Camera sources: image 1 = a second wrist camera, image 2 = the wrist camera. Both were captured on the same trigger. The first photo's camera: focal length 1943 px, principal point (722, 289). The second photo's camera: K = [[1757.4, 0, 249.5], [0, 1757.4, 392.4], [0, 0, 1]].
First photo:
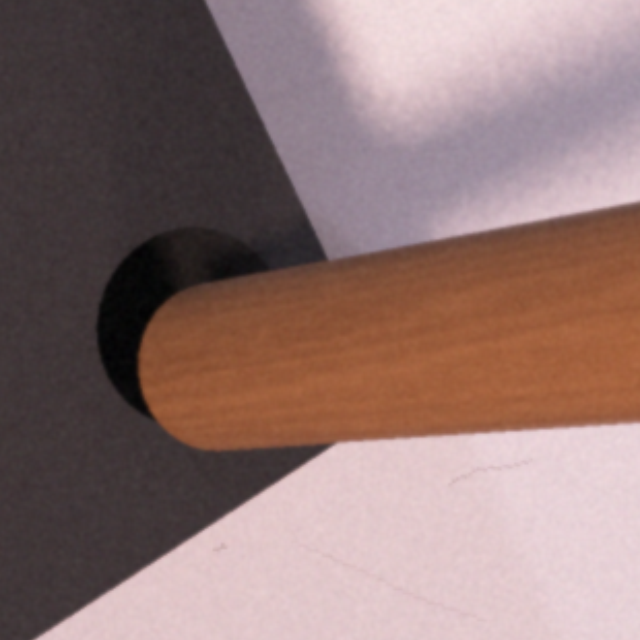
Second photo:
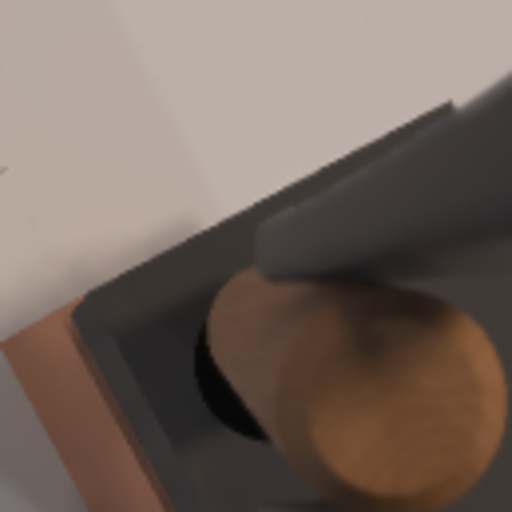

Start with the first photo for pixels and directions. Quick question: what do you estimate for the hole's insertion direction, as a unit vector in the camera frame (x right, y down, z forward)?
[-0.63, -0.02, 0.78]

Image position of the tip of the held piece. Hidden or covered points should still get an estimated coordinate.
(206, 368)

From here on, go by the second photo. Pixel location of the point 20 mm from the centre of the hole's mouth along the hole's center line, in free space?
(304, 354)

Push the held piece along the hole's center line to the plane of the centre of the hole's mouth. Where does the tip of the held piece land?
(270, 330)

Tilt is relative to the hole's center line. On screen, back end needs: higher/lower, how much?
Higher, 7°

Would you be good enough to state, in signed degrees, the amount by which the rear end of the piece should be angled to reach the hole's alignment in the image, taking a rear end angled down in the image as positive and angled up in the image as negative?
-7°

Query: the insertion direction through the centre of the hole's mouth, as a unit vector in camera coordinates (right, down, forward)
[-0.16, 0.02, 0.99]

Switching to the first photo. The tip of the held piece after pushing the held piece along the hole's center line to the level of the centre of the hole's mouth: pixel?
(197, 367)

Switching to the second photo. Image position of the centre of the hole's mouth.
(273, 361)

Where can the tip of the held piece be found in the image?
(273, 329)

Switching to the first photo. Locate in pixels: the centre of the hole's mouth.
(194, 327)

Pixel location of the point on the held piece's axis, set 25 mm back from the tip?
(350, 349)

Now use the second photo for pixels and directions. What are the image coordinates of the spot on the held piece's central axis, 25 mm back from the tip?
(294, 342)

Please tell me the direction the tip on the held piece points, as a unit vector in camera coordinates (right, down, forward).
[-0.08, -0.09, 0.99]

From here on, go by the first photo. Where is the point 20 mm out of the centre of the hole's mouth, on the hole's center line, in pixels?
(290, 336)

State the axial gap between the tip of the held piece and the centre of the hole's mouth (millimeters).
1.9

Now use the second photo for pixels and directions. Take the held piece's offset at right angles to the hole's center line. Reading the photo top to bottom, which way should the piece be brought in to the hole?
Toward the bottom

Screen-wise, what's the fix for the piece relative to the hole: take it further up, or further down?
Take it further down on the screen.

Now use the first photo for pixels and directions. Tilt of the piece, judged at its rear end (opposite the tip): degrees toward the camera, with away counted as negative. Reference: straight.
-4°
